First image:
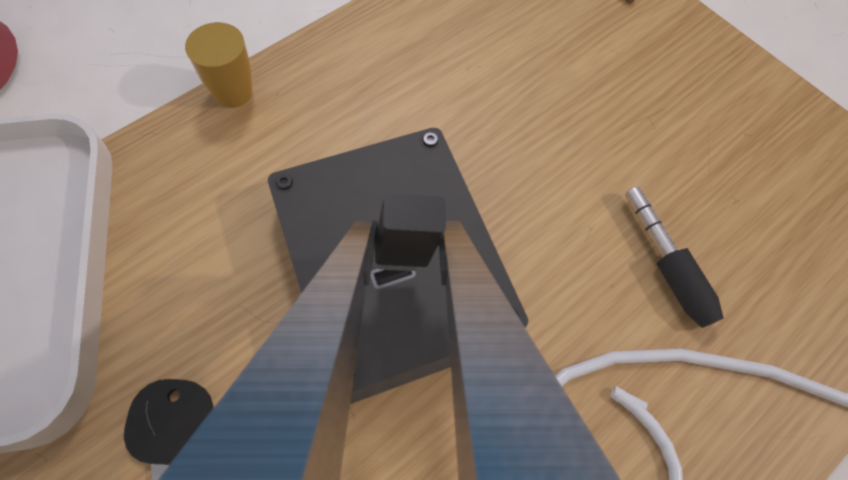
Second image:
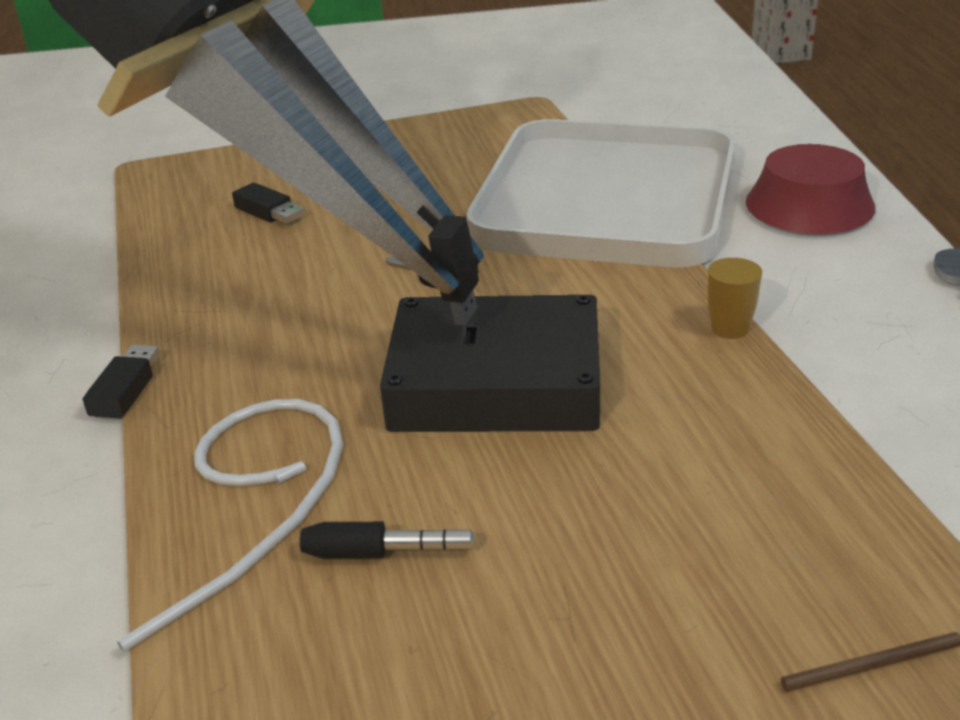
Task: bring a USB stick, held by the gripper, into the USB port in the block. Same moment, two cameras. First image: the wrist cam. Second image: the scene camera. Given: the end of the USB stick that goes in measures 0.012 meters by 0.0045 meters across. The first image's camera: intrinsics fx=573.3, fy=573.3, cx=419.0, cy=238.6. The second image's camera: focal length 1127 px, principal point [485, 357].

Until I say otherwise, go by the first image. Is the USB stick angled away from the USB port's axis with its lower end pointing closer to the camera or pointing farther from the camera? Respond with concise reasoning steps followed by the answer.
Lower end at [397, 263]
30 mm back along its center line: [409, 228]
If it were straight, that would be at [398, 220]
The difference has a component of 7.5 px closer to the camera
At about 3.4 px/mm, that's 7.5 / 3.4 = 2.2 mm
Its top leans asin(2.2 / 30) = 4° that way, so its lower end points farther from the camera
Final answer: Farther

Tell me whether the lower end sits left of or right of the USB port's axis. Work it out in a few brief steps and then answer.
Lower end at [397, 263], USB port at [392, 273]
Gap along the axis ≈ 9.9 mm
Pushed straight in, it lands at [397, 275]
Its miss has a component of 4.6 px right
Scale that way ≈ 3.05 px/mm
Offset = 4.6 / 3.05 = 1.5 mm
Final answer: Right

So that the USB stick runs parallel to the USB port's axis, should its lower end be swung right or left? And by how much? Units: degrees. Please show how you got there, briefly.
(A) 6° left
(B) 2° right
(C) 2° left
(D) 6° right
Lower end at [397, 263]
30 mm back along its center line: [409, 228]
If it were straight, that would be at [398, 220]
The difference has a component of 11.0 px right
At about 3.79 px/mm, that's 11.0 / 3.79 = 2.9 mm
Its top leans asin(2.9 / 30) = 6° that way, so its lower end points left
Final answer: D

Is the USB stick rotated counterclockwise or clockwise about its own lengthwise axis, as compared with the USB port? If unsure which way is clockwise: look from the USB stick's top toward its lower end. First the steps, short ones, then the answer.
Across its lower end, its midline runs from [378, 262] to [416, 264]
Matched to the USB port, that would run from [379, 269] to [415, 258]
So it's rolled about 20° clockwise
Final answer: Clockwise
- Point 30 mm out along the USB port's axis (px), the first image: [392, 235]
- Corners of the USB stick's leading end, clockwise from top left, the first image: [378, 255], [416, 257], [416, 271], [378, 269]
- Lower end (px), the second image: [466, 316]
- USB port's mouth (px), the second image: [470, 335]
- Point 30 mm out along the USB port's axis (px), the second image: [465, 269]
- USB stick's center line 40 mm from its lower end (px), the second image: [447, 228]
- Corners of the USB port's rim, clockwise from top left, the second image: [465, 327], [477, 327], [475, 344], [463, 344]
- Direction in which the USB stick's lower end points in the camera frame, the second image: [0.16, 0.78, 0.61]
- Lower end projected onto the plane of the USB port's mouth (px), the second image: [467, 337]
